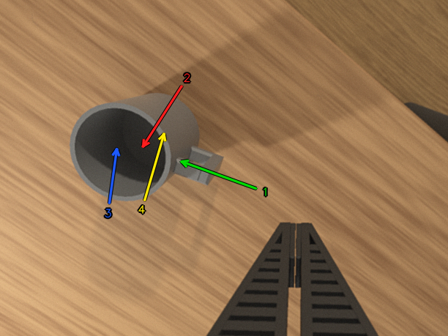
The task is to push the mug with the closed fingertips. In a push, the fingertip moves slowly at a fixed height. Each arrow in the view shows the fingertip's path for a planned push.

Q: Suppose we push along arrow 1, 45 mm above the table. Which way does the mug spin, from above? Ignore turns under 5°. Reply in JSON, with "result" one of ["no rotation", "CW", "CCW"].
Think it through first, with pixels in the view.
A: The push goes from [256, 188] to [181, 161].
In the view, it goes mostly left.
The center of mass is at [152, 143]. Projected to the push's height, it's at [147, 146].
The push's line passes through the center of mass.
Pushing left, through the center of mass, slides it with almost no turn.
Answer: {"result": "no rotation"}
